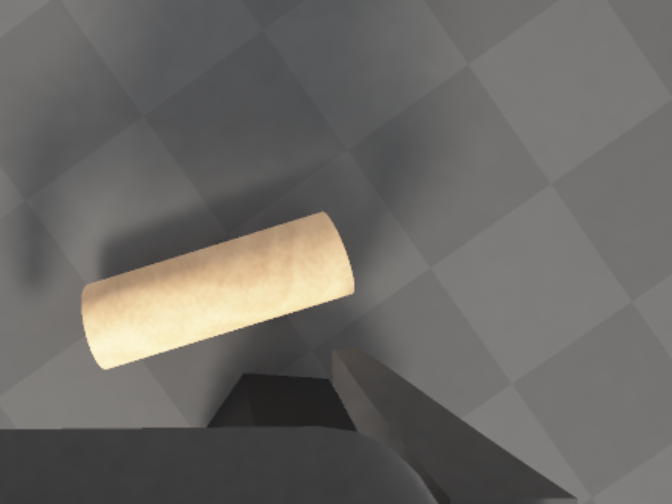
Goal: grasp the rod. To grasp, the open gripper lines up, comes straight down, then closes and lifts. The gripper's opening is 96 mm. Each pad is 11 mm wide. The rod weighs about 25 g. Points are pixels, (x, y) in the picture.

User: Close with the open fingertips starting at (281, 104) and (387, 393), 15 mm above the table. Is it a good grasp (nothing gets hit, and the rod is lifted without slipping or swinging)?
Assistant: Yes.
